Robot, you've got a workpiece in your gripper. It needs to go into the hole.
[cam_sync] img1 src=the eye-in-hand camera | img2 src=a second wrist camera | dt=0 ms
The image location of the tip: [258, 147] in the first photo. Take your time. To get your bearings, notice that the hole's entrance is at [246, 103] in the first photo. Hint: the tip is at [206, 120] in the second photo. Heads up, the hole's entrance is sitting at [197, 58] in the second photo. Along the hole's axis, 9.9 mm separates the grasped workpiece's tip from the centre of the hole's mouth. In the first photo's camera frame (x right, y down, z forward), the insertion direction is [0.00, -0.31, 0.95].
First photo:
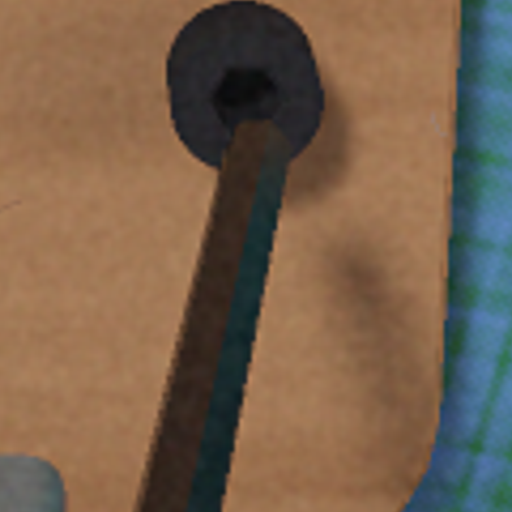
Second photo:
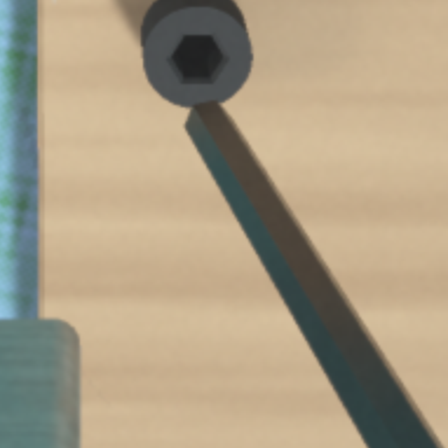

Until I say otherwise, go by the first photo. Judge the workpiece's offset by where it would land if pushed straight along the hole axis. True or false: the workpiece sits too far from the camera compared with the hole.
False

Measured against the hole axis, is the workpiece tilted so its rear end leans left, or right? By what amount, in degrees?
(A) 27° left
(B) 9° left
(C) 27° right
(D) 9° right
B

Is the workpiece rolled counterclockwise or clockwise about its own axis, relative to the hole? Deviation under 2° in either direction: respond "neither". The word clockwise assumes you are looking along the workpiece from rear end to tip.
Counterclockwise

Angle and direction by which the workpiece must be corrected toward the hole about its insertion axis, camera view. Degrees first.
10° clockwise
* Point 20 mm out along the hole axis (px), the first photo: [274, 246]
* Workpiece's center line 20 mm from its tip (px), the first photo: [222, 309]
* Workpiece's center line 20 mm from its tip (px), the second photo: [274, 231]
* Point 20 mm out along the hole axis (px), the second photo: [215, 157]
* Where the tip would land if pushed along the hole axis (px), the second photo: [198, 73]
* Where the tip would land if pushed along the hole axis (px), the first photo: [246, 82]
